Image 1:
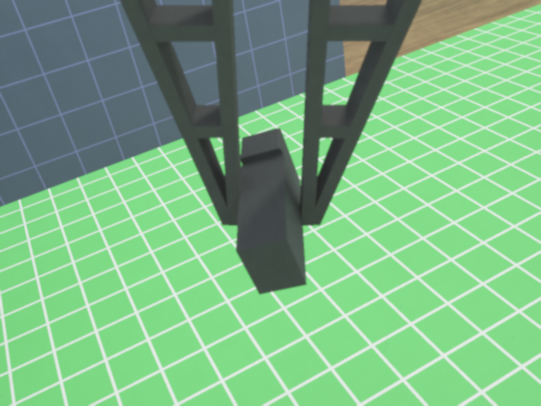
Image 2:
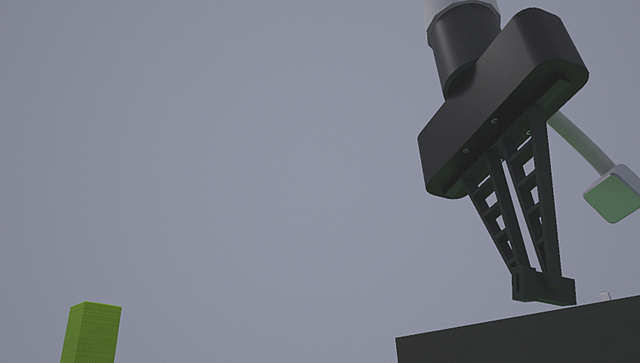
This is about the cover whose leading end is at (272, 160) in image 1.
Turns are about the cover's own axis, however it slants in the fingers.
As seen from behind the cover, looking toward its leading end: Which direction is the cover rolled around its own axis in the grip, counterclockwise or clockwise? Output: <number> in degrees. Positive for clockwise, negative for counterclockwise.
-18.0

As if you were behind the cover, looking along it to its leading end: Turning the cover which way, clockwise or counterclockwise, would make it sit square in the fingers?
clockwise
